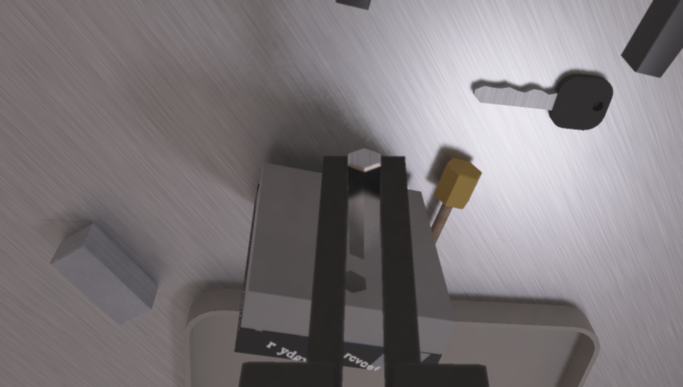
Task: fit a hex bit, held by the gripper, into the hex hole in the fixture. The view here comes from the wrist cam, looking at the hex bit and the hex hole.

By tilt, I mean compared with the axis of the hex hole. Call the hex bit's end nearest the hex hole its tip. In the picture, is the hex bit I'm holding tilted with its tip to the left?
No
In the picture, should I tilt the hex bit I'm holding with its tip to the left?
Yes
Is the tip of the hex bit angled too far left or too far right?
Too far right
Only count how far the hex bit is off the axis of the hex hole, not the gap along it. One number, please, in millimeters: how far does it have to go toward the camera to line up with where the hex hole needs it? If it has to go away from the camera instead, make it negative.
+3.3 mm
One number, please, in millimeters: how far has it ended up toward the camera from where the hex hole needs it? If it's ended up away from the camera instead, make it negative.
-3.3 mm
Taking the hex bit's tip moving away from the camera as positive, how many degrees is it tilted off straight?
11°
